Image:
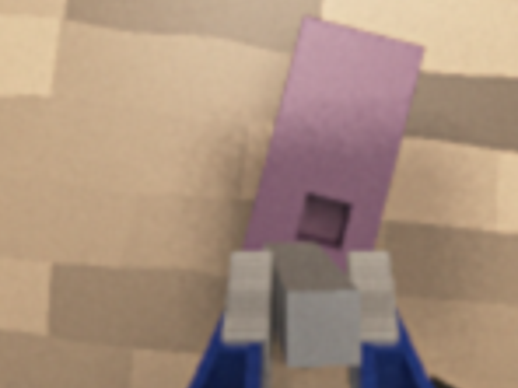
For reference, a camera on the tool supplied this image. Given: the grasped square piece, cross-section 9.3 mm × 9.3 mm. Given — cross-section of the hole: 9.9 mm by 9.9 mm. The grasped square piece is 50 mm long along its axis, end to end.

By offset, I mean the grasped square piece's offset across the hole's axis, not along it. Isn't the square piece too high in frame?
No

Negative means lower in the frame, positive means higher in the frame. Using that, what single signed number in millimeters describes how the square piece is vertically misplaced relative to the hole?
-4 mm

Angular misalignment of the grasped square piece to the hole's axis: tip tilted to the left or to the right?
Left

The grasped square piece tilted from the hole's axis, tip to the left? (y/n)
Yes

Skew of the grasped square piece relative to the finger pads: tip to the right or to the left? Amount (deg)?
6° left

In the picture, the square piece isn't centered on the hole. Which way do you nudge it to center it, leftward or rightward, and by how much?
Rightward, 7 mm

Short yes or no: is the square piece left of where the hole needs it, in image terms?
Yes

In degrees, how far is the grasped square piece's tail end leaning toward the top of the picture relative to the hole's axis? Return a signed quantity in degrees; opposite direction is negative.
+3

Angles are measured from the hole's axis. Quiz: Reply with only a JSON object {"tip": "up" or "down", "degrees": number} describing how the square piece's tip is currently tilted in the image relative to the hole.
{"tip": "down", "degrees": 3}
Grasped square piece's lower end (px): [290, 268]
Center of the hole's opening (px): [324, 221]
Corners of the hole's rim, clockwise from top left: [307, 193], [352, 204], [340, 250], [295, 238]
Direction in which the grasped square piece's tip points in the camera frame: [-0.11, 0.09, 0.99]
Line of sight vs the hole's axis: 9°

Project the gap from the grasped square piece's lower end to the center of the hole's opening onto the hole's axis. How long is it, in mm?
Can't tell exactly from nearly end-on: probably 19 to 40 mm. A side view would settle it.
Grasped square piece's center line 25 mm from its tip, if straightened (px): [291, 301]
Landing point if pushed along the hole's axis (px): [289, 240]
